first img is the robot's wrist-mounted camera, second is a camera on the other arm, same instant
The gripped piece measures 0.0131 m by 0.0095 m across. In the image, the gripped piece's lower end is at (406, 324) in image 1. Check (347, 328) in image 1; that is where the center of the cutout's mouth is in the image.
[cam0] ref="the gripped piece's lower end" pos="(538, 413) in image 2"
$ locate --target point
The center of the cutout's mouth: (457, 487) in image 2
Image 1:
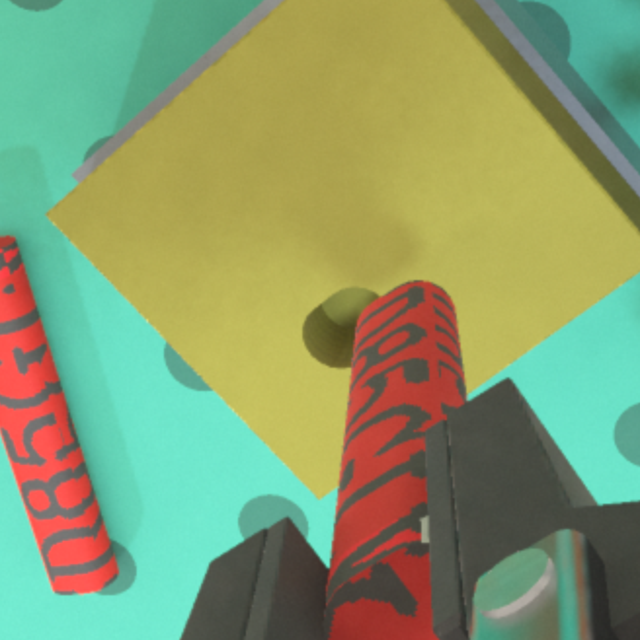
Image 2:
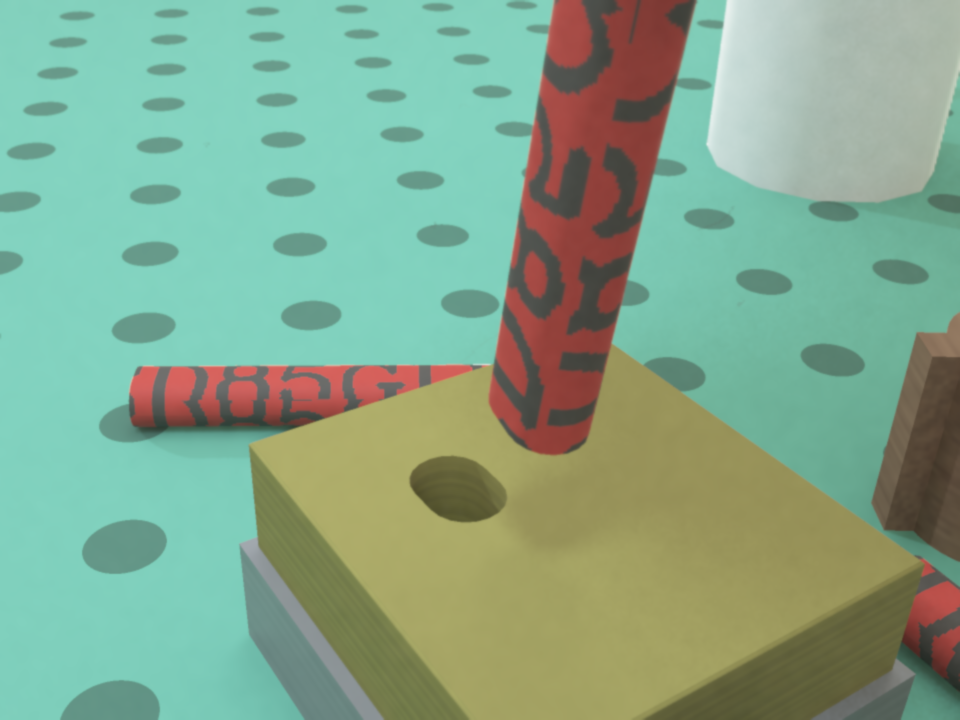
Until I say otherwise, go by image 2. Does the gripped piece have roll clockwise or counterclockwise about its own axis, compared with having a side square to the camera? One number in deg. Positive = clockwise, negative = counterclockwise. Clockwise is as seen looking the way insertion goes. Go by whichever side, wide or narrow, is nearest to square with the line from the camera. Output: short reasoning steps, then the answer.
Across its tip, its midline runs from (500, 423) to (575, 404)
Square to the camera, that would run from (496, 404) to (580, 422)
So it's rolled about 36° counterclockwise
=> -36

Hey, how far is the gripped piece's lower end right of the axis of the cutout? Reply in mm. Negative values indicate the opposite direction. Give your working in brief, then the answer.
Tip at (538, 413), cutout at (457, 487)
Gap along the axis ≈ 20.1 mm
Pushed straight in, it lands at (528, 553)
Its miss has a component of 73.8 px right
Scale that way ≈ 8.11 px/mm
Offset = 73.8 / 8.11 = 9.1 mm
=> 9.1

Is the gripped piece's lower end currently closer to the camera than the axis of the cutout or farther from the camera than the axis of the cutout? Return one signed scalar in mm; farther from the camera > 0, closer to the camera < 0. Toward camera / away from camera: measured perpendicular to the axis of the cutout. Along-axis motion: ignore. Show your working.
Image 2: tip at (538, 413), cutout at (457, 487)
Image 1: tip at (406, 324), cutout at (347, 328)
Let g be the gap along the axis, d the offset away from image 2's camera, and s the offset to the right in image 2
s ≈ 9.1 mm
In image 2 it looks 8.3 mm out along the axis: 0.79 g + 0.62 d - 0.02 s = 8.3
In image 1 it looks 6.6 mm across the axis (right is positive): -0.9 d - 0.44 s = 6.6
Solving: g = 20.0 mm, d = -11.8 mm
=> -11.8

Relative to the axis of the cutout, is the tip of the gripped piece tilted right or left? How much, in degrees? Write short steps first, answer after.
Tip at (538, 413)
30 mm back along its center line: (587, 176)
If it were straight, that would be at (555, 155)
The difference has a component of 30.4 px right
At about 10.61 px/mm, that's 30.4 / 10.61 = 2.9 mm
Its rear end leans asin(2.9 / 30) = 6° that way, so its tip points left
=> Left, 6°

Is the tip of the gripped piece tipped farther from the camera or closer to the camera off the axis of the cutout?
Farther

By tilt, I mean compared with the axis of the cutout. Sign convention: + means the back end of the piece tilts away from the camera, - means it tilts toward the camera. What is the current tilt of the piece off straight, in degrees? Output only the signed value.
-8

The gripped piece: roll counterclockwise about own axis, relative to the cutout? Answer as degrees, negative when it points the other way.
-7

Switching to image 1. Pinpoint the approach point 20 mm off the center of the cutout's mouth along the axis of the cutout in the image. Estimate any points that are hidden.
(322, 392)

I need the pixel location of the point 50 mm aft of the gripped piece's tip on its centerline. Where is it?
(407, 501)

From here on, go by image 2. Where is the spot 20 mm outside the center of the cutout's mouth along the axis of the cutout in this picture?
(461, 354)

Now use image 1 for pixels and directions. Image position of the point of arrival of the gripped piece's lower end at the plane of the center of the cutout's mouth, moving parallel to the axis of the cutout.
(423, 265)

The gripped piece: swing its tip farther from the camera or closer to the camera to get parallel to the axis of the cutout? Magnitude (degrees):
Closer, 8°

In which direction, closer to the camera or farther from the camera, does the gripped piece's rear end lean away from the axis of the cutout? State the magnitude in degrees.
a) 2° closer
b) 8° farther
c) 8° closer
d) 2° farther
c
